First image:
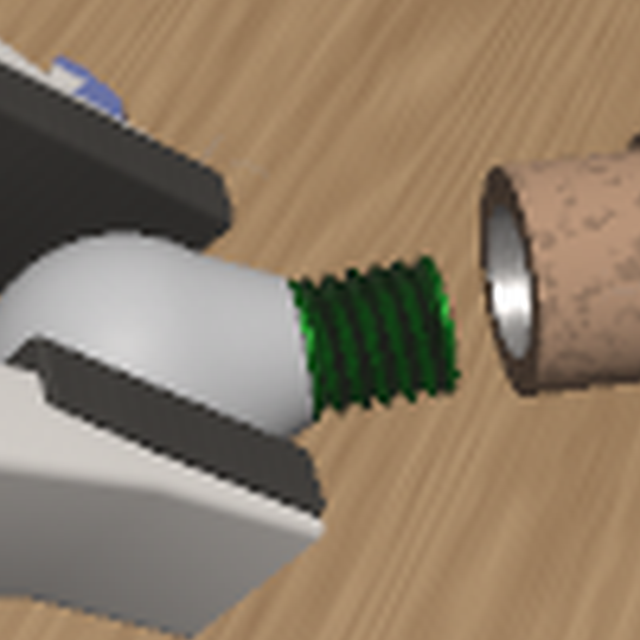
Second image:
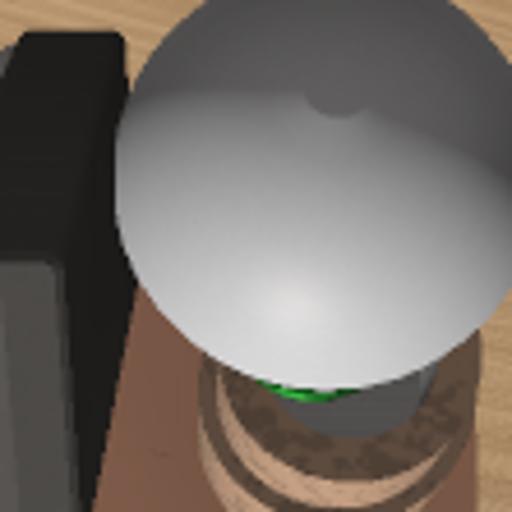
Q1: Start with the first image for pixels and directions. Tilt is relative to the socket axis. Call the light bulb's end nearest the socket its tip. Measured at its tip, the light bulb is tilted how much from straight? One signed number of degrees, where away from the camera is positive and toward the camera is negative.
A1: -3°
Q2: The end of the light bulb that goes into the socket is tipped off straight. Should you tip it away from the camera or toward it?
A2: away
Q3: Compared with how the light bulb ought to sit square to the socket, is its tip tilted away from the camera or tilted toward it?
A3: Toward it
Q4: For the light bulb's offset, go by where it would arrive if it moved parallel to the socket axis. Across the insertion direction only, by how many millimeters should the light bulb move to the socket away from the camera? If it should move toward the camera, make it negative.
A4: +2.2 mm
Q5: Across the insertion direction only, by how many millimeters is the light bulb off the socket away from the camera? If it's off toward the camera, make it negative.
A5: -2.2 mm
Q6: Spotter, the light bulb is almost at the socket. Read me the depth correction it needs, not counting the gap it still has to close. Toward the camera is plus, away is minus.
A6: -2.2 mm
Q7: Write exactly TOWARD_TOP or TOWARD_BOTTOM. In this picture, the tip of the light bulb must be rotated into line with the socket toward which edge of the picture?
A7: TOWARD_BOTTOM
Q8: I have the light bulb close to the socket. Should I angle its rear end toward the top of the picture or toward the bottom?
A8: Top
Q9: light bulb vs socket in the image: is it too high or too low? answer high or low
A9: low
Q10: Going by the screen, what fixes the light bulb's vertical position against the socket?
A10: Bring it higher
